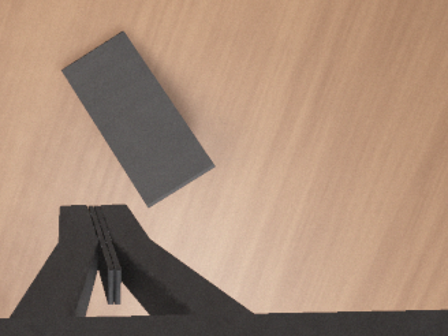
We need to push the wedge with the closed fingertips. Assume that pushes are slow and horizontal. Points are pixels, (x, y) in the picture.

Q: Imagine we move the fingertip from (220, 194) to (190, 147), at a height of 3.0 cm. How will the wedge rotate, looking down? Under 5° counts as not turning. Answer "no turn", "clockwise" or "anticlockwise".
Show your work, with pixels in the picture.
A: In the picture, it goes mostly up.
The center of mass is at (144, 130). Projected to the push's height, it's at (151, 140).
The push's line passes right of the center of mass.
Pushing up, right of the center of mass, turns it counterclockwise.
Answer: anticlockwise
